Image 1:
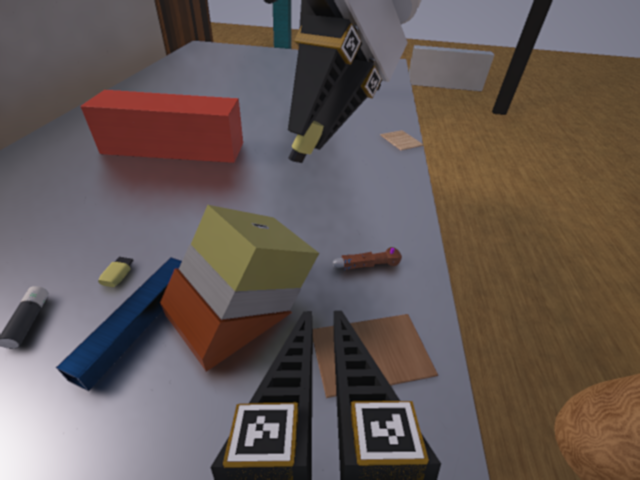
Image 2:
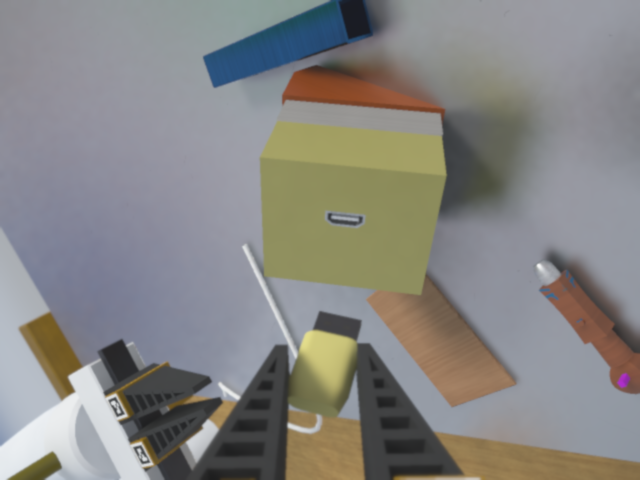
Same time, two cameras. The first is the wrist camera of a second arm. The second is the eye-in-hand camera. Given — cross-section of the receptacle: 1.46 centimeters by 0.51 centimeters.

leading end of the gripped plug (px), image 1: [296, 161]
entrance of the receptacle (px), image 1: [261, 226]
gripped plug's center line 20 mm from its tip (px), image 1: [308, 137]
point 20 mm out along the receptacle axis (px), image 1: [272, 203]
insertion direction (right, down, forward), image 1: [-0.46, 0.86, 0.24]
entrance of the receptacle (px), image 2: [344, 219]
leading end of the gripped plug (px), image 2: [340, 319]
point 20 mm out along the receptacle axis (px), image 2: [339, 249]
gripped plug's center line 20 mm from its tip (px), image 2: [323, 372]
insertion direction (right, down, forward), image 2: [0.14, -0.60, 0.79]
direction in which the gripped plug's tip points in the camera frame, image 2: [0.28, -0.69, 0.67]
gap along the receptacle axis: 57 mm
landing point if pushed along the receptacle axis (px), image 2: [354, 219]
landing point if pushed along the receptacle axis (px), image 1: [264, 226]

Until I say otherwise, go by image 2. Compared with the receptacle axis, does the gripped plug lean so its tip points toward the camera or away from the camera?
toward

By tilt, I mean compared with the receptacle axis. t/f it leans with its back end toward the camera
false

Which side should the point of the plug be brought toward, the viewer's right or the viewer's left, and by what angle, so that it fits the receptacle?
The viewer's left, 8°

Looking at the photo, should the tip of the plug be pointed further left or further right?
It should be pointed further left.

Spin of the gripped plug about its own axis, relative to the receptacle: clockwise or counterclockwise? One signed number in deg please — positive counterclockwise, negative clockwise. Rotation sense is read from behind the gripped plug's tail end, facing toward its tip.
1

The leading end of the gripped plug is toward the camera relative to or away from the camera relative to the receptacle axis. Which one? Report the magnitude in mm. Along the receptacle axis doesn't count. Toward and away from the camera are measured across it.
1 mm toward

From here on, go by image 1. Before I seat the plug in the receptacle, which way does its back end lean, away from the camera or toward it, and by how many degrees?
Toward the camera, by 12 degrees.

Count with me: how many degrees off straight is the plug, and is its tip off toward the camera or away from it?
12 degrees, away from the camera.
